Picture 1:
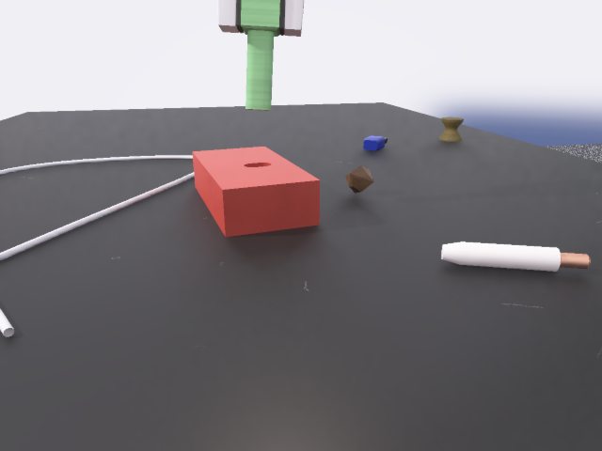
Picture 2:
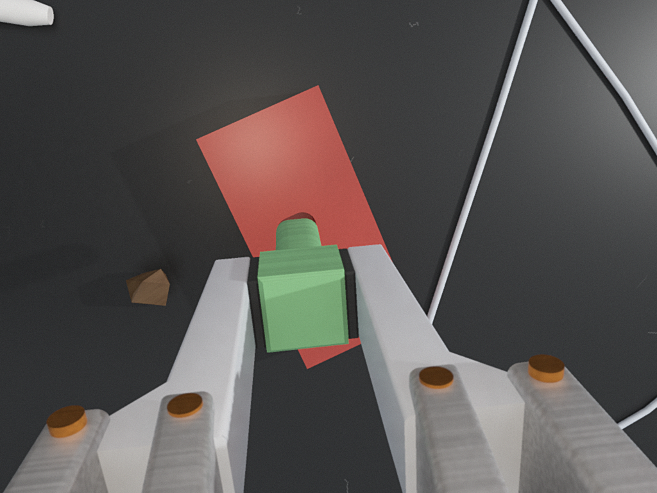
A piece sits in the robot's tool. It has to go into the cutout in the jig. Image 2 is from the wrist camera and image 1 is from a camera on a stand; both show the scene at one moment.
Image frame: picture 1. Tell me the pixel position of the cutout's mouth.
(257, 164)

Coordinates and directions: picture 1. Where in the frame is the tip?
(258, 109)

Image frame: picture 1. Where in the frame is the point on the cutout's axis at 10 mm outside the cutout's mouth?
(256, 146)

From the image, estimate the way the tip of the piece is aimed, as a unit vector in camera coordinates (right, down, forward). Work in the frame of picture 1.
[-0.05, 0.98, 0.19]

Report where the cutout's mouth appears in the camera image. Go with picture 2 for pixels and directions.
(296, 228)

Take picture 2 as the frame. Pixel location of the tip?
(297, 232)

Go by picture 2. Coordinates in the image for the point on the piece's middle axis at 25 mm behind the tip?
(300, 262)

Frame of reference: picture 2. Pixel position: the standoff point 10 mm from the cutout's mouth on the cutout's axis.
(298, 233)

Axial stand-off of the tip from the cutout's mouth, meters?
0.029 m

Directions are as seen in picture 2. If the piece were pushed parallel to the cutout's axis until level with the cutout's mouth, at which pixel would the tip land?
(290, 219)

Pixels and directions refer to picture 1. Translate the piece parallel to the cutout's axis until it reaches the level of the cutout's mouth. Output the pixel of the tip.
(260, 166)

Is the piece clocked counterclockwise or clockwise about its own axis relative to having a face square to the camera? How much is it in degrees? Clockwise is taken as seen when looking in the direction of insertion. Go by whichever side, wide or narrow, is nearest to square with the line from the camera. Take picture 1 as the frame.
4° clockwise

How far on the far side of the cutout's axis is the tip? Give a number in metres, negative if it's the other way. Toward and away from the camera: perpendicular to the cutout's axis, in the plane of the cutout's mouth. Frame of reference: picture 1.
-0.004

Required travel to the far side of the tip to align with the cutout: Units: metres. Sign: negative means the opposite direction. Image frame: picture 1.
0.004

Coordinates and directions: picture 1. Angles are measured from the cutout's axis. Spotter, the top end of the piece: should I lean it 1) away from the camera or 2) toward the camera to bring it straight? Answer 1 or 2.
2

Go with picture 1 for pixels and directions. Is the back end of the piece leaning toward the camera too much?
No

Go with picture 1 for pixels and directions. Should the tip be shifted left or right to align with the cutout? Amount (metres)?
0.001 m left

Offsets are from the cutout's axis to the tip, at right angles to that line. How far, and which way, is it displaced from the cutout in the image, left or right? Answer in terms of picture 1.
1 mm right

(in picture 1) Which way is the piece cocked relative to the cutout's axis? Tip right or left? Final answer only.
left

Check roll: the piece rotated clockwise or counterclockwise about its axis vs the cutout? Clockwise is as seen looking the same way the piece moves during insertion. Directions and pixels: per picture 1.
clockwise

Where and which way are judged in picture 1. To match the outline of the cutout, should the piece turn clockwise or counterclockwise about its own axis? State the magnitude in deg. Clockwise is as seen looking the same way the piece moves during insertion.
19° counterclockwise

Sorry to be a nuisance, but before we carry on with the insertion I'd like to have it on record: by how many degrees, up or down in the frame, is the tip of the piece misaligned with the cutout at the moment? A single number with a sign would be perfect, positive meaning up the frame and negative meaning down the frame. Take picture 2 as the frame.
+9°

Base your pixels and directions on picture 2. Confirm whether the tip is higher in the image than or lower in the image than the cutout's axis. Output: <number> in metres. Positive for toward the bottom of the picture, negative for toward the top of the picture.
-0.004

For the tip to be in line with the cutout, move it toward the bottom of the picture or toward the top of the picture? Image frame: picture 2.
down

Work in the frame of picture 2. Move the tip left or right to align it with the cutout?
right
